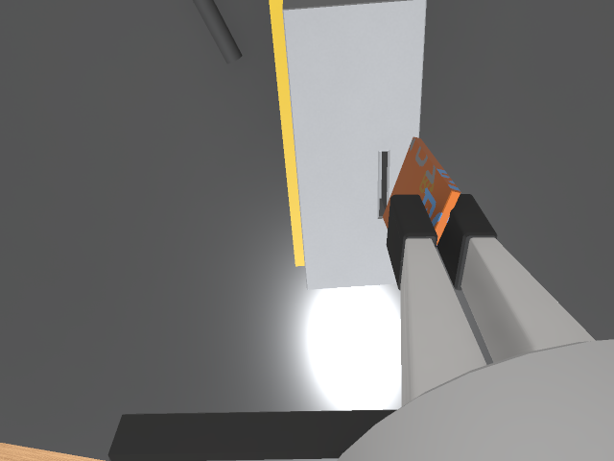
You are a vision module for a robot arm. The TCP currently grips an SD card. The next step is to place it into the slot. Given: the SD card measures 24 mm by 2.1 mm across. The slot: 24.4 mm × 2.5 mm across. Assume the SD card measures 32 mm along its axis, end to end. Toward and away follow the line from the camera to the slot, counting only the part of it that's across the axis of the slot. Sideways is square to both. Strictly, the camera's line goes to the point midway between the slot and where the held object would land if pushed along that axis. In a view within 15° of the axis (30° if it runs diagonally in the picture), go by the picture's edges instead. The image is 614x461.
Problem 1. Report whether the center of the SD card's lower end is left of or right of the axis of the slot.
Right
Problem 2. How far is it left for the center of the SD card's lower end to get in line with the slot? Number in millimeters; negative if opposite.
5.4
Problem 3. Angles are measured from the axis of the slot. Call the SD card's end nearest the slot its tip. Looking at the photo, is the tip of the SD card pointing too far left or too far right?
It's pointing too far left.
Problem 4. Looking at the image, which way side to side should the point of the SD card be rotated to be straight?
Right
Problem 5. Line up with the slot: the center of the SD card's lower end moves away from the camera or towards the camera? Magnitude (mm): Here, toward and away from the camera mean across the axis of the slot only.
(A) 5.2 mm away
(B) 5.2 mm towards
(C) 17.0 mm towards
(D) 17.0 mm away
D
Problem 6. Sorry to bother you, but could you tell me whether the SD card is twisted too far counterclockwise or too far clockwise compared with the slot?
Clockwise
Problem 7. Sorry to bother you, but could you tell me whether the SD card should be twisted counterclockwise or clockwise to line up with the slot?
Counterclockwise
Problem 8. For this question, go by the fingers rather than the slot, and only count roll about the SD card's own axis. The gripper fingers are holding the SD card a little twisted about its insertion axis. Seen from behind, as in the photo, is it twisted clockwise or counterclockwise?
Clockwise
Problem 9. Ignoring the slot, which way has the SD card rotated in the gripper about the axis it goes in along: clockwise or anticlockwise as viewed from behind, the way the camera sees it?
clockwise
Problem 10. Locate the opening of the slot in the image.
(383, 185)
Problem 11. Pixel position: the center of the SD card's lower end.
(400, 179)
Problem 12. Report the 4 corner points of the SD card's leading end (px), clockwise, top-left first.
(412, 136), (420, 138), (389, 218), (382, 216)
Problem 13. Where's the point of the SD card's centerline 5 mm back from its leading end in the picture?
(405, 187)
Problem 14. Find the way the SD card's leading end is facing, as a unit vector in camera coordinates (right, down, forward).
[-0.07, -0.50, 0.86]
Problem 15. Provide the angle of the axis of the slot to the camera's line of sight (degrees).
29.8 degrees
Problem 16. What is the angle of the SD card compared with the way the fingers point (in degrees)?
3.2 degrees
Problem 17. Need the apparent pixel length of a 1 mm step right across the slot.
3.0
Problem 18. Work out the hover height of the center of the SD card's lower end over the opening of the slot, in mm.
29.3 mm
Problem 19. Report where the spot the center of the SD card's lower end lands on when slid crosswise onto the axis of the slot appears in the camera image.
(398, 234)
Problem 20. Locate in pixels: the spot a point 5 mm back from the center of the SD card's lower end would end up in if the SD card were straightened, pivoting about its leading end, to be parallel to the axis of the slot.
(404, 188)
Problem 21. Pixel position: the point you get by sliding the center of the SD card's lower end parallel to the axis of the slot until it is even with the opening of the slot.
(384, 135)
